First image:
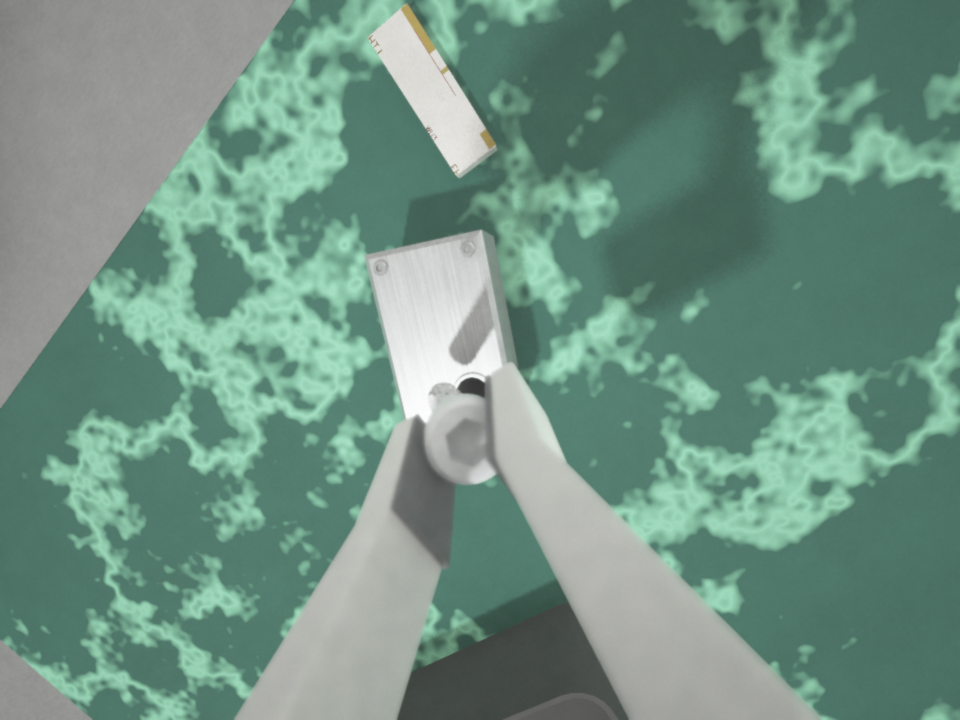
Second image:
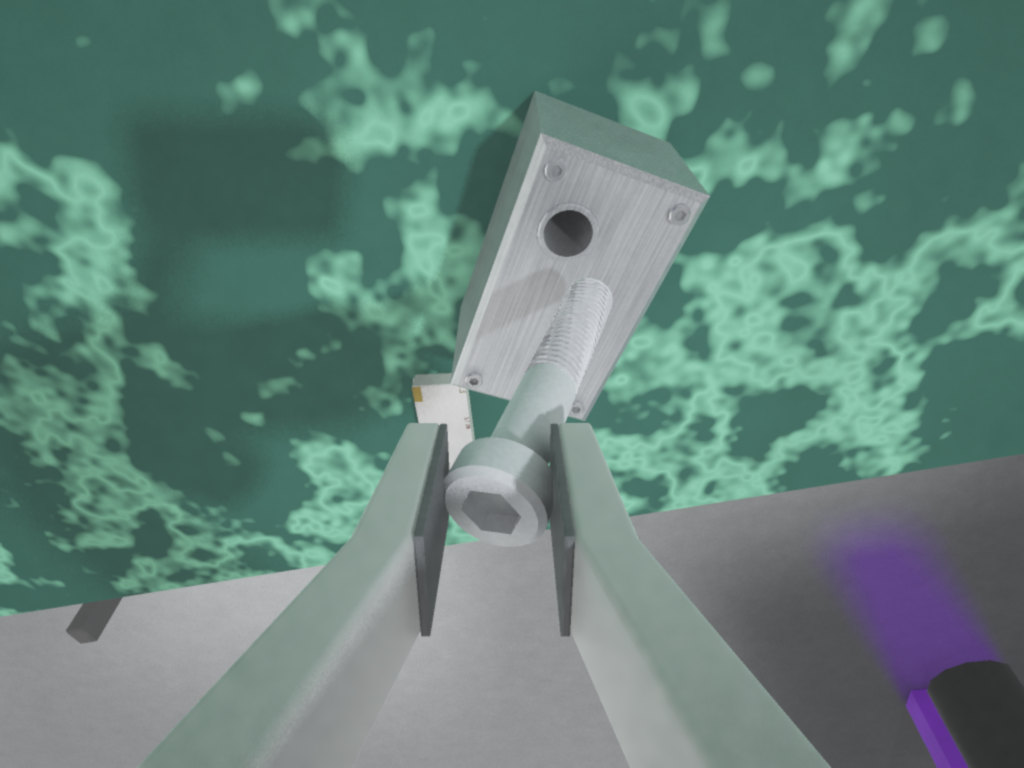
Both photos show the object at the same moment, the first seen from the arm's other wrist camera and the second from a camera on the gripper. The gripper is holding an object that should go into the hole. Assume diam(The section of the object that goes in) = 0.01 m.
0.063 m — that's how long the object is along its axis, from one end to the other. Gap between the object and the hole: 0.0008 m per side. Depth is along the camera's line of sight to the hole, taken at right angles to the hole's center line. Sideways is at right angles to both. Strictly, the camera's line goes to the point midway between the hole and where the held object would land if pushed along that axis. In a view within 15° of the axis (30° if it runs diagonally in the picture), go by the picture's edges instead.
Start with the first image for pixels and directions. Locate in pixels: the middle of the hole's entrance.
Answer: (472, 393)
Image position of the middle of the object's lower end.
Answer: (443, 397)
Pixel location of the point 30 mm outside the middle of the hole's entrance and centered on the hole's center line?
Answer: (458, 422)
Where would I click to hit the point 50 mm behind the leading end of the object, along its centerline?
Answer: (461, 428)
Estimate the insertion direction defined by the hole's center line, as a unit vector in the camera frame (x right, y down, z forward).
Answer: [0.12, -0.21, 0.97]
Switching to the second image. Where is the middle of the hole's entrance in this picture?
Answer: (568, 234)
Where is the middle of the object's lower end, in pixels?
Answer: (590, 297)
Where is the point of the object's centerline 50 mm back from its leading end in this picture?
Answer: (518, 451)
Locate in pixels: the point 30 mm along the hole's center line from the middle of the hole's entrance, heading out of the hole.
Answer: (579, 296)
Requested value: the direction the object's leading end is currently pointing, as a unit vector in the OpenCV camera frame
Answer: [0.32, -0.58, 0.75]
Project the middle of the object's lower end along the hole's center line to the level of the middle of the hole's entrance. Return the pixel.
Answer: (582, 260)
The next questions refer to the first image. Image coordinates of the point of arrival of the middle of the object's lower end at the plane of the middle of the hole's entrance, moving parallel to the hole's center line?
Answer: (453, 381)
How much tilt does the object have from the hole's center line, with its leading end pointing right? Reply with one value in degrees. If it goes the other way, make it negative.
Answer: -9
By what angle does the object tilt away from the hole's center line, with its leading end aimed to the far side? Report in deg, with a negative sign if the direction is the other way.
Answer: 16
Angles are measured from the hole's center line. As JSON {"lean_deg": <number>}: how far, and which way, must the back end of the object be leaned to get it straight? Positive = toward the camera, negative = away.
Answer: {"lean_deg": -16}
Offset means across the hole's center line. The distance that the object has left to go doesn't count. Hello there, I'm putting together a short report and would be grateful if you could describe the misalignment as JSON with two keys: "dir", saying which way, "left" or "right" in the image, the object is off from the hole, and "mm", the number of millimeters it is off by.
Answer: {"dir": "left", "mm": 8}
